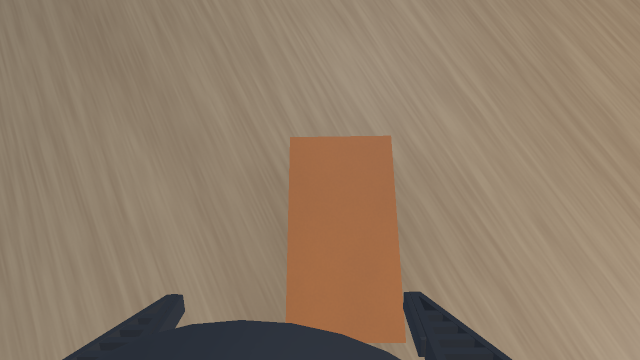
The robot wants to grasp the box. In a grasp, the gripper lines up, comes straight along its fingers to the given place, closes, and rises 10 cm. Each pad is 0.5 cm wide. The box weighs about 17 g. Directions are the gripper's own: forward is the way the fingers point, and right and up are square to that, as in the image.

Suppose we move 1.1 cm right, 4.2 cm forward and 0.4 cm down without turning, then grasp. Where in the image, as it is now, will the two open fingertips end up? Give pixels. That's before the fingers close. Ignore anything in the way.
(254, 247) and (410, 245)

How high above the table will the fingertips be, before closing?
1.8 cm

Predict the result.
It's held firmly, and lifts cleanly.
